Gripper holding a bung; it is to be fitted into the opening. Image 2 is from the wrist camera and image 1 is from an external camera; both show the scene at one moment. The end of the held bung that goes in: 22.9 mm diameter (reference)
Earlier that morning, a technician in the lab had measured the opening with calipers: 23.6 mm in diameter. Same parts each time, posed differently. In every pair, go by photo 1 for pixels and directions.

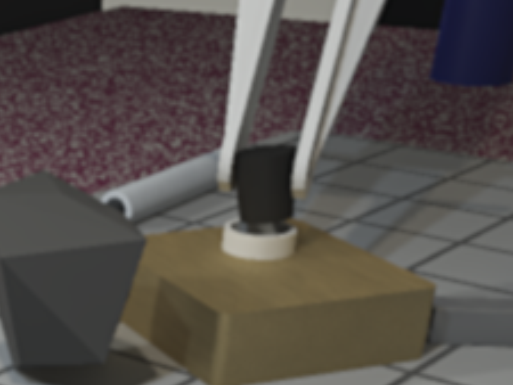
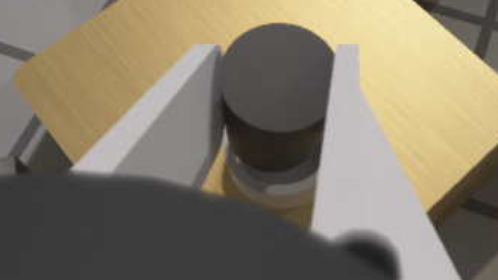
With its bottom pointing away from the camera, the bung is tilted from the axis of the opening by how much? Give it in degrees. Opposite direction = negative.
-1

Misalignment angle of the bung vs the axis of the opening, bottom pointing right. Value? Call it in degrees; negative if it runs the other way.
9

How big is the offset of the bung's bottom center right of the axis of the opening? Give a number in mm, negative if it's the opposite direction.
1.8

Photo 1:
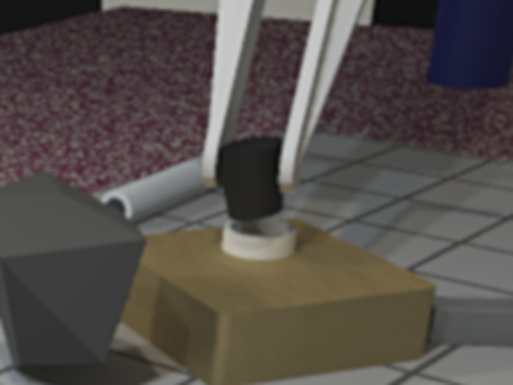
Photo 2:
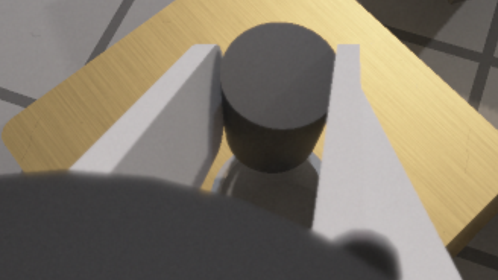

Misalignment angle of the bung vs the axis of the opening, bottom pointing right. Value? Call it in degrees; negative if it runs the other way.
11

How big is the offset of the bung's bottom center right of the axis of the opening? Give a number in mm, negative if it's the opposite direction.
-2.7

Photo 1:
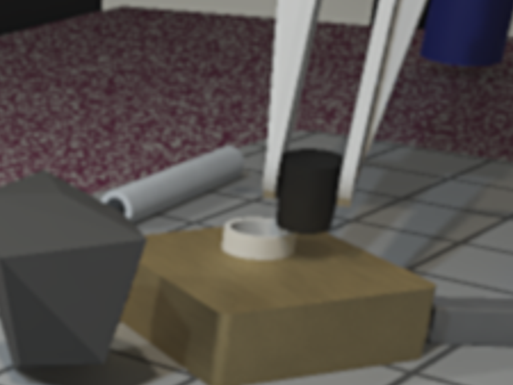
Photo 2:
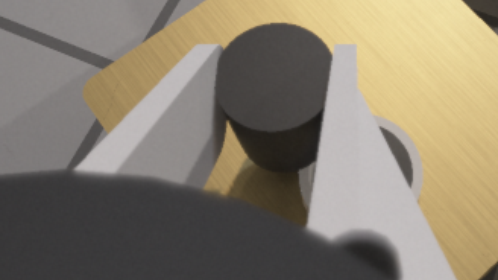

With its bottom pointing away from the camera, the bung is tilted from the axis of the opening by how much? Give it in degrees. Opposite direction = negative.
5

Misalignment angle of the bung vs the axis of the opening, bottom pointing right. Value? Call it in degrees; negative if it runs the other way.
0

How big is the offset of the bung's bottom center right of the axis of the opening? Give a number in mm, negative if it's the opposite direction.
16.1

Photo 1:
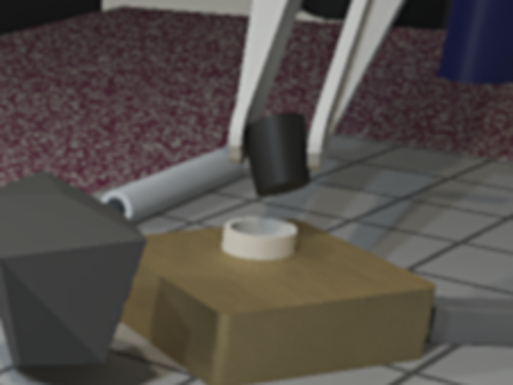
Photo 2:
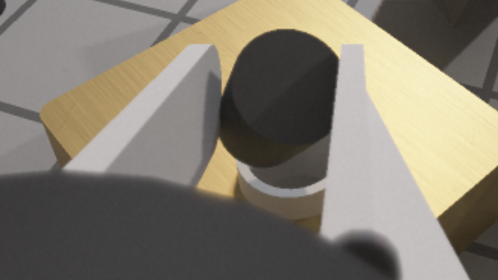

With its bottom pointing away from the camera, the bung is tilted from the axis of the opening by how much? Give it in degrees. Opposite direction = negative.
-27

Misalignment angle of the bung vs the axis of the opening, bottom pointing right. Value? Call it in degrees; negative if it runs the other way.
16

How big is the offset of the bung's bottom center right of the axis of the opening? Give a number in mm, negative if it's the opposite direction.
6.6

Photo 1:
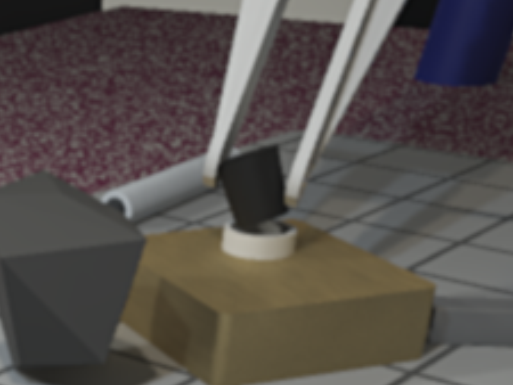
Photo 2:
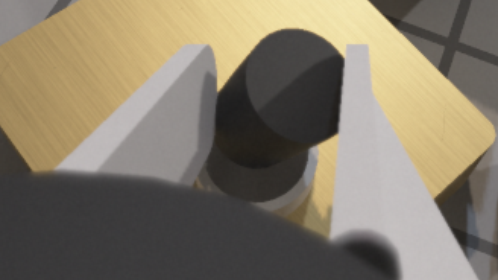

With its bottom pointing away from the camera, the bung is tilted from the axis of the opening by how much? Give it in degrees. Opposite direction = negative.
-8

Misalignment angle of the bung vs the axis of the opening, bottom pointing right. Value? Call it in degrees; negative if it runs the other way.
21

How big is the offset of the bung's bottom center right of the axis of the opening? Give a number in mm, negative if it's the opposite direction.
0.3

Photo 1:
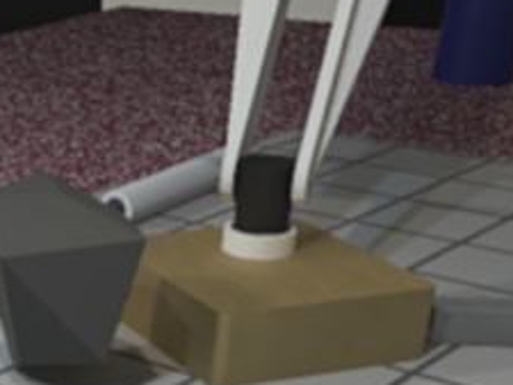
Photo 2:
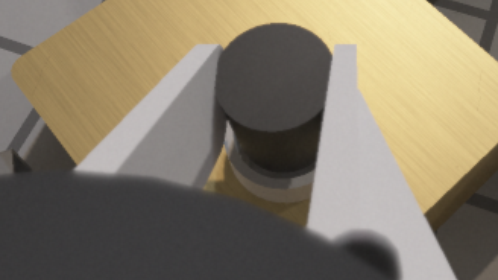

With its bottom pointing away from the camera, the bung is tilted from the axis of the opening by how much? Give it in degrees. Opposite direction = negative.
0

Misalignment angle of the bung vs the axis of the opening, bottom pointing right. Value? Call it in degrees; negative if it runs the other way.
0

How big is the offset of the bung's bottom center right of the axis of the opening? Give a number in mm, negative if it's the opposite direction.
0.0
